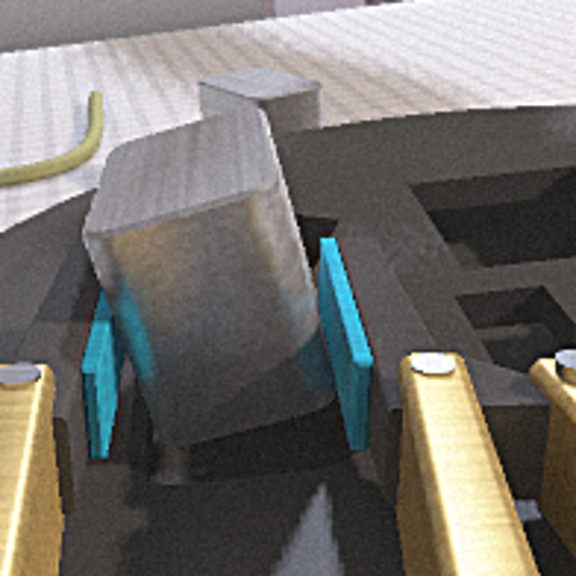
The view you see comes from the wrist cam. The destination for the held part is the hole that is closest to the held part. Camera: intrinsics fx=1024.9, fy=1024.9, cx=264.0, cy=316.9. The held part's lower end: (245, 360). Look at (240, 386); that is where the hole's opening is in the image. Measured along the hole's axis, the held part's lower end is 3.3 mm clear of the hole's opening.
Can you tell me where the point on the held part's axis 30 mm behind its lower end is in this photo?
(182, 167)
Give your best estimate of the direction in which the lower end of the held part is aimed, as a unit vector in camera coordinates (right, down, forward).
[0.27, 0.87, 0.42]
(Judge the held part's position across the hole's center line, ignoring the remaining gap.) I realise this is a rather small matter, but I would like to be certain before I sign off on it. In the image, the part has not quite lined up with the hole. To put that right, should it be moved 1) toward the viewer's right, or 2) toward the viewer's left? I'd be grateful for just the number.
2
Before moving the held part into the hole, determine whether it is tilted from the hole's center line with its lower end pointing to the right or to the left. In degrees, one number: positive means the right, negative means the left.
10.3
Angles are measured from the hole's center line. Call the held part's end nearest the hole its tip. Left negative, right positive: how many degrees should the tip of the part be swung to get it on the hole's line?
-10.3°
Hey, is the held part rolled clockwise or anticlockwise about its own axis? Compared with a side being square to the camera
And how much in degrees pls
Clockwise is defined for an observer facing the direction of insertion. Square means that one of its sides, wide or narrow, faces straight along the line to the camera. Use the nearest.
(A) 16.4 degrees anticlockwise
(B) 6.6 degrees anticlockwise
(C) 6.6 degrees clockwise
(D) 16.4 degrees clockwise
C
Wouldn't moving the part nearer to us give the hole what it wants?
Yes
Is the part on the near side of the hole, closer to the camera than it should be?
No
